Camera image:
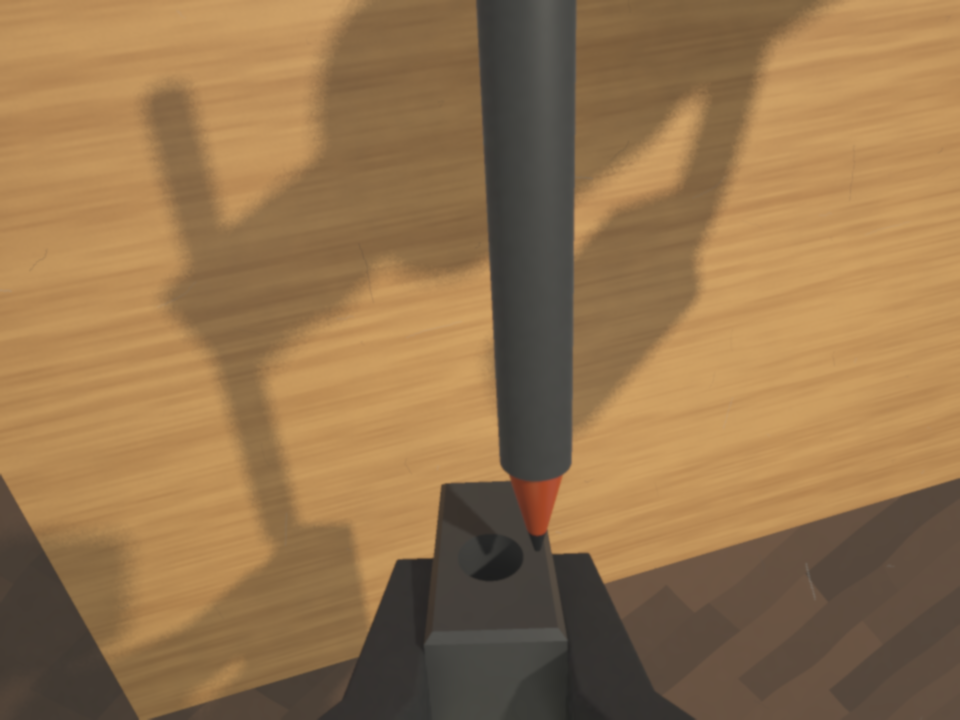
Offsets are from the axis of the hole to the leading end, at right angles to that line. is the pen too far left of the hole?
no

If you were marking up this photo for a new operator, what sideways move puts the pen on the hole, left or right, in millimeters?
Left, 7 mm

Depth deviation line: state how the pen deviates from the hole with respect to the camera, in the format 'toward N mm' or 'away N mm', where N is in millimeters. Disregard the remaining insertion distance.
toward 3 mm
